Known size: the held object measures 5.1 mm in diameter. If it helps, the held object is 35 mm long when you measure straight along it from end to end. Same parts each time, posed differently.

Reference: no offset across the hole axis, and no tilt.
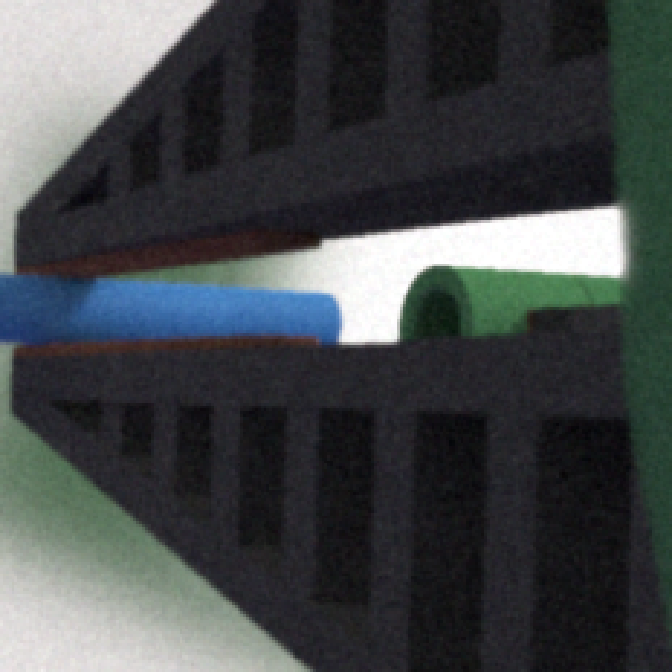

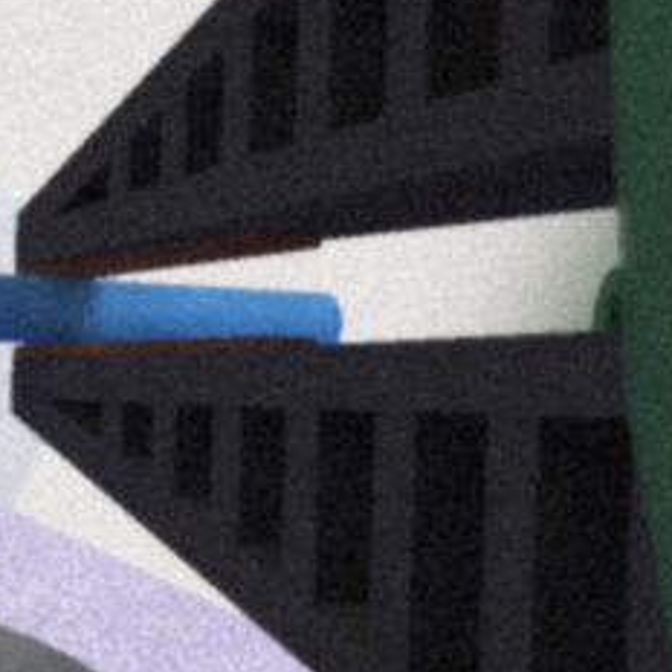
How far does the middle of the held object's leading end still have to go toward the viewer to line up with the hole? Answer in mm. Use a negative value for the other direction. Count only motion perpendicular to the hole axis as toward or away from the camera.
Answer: 3
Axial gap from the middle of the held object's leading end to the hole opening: 22 mm

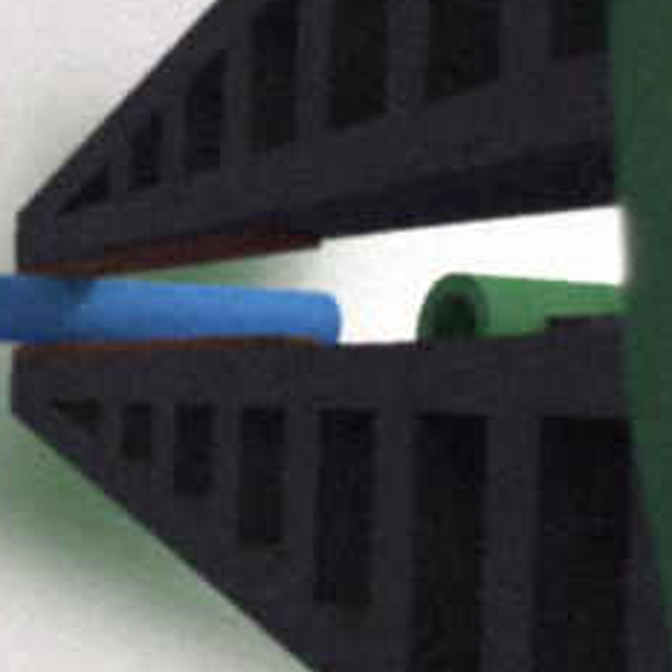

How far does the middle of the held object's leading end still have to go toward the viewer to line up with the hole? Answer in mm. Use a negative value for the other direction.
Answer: 0
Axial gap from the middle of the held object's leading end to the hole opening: 11 mm

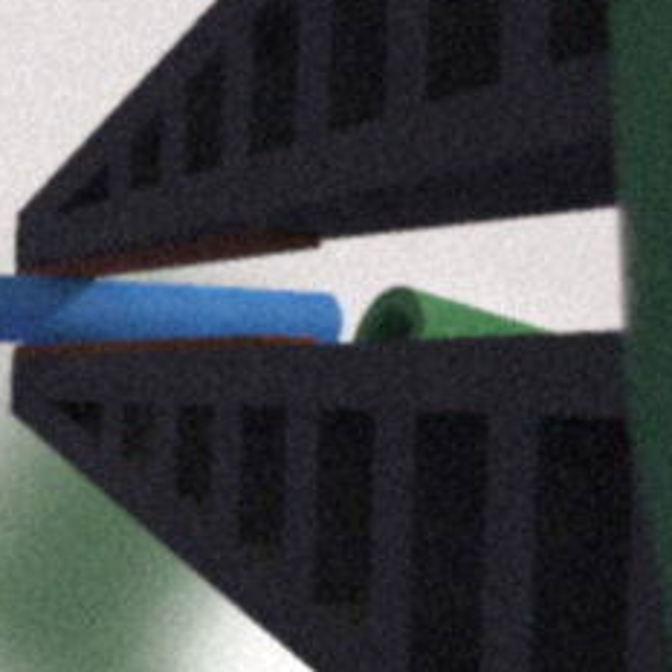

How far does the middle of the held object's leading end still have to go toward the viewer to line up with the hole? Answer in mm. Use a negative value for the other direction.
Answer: -4
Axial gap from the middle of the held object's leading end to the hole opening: 8 mm

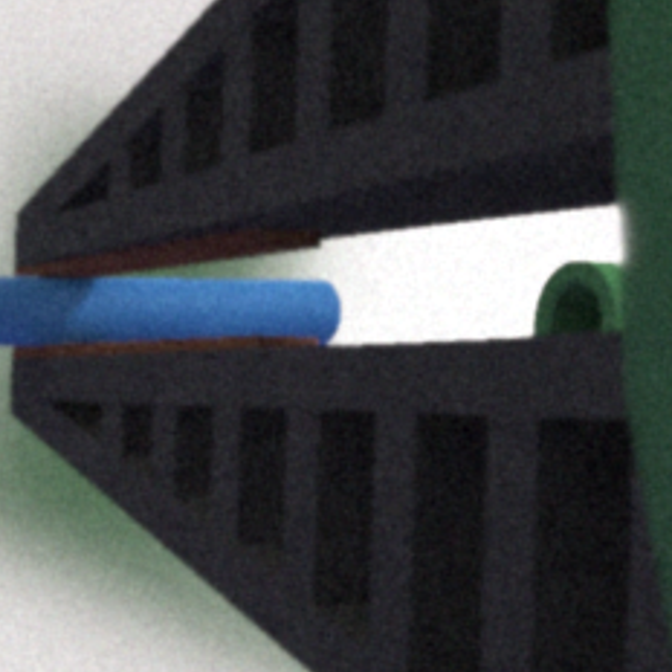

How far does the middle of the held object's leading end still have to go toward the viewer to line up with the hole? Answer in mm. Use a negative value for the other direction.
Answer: 0
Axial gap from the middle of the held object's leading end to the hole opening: 23 mm
